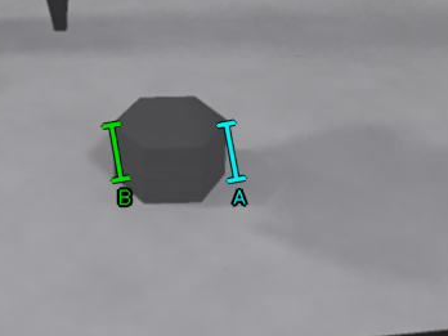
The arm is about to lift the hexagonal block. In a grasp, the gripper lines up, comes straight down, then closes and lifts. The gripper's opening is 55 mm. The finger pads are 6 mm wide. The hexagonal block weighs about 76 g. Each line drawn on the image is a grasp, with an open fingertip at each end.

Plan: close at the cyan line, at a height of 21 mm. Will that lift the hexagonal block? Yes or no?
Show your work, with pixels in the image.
Open fingertips: [226, 124] and [236, 179]
Way in: clear.
The fingers overlap it by 14 mm from their tips.
They only catch its edge, so the first finger pushes it aside.
Answer: No
